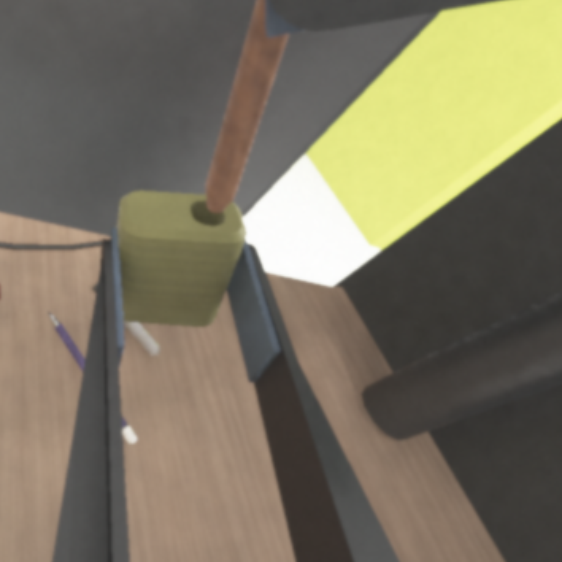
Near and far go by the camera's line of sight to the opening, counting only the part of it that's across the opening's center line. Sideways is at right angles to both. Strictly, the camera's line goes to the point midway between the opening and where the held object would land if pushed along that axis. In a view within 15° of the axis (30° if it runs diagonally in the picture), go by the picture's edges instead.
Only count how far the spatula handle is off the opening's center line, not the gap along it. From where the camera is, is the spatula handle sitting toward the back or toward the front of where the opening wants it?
front
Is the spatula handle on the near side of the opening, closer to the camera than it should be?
Yes
